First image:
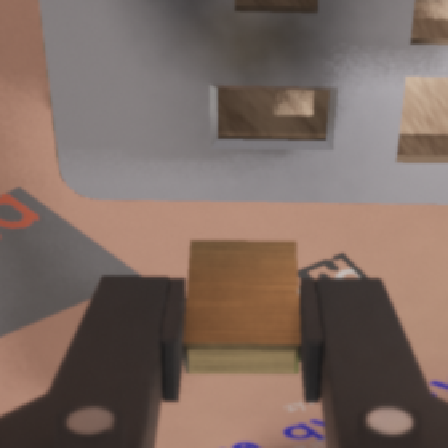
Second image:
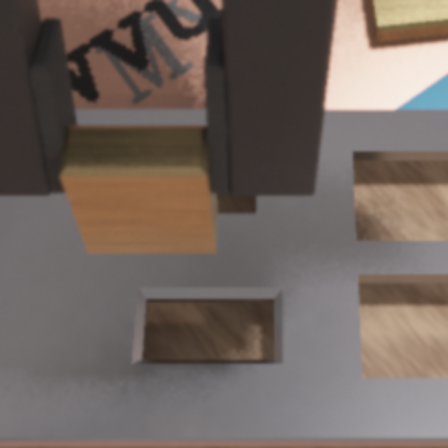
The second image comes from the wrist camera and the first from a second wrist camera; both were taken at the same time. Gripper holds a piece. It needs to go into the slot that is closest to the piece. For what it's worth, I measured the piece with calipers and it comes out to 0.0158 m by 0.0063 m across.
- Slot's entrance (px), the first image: [272, 118]
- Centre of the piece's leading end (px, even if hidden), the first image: [243, 252]
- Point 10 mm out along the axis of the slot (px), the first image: [273, 147]
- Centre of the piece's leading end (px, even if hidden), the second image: [154, 233]
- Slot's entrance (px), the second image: [208, 324]
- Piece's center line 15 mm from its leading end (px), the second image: [141, 176]
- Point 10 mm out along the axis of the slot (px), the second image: [205, 292]
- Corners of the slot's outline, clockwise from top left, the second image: [145, 294], [274, 294], [274, 355], [140, 355]
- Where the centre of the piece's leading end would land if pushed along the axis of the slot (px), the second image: [174, 351]
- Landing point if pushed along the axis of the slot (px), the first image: [244, 139]
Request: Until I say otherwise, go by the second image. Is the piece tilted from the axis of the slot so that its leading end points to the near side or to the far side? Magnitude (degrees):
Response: 6 degrees to the far side
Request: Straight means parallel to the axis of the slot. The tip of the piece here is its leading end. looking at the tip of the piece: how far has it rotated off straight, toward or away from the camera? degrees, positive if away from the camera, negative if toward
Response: +6°
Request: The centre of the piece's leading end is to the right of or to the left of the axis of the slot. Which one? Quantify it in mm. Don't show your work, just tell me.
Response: 5.6 mm left
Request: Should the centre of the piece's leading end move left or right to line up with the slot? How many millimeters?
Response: 5.6 mm right
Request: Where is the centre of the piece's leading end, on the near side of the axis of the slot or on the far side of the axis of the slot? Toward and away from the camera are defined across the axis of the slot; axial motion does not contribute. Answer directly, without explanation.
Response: Near side
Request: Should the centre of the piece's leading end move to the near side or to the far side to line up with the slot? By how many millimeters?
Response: 3.6 mm to the far side
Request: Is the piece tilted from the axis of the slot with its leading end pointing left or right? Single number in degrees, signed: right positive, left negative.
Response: 1
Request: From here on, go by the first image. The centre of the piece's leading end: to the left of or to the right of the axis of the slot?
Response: Left
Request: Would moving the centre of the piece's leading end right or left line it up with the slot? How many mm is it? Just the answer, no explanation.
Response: 5.1 mm right
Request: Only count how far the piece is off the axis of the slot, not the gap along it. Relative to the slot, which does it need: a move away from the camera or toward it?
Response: toward
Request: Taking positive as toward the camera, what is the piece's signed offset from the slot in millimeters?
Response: -4.3 mm
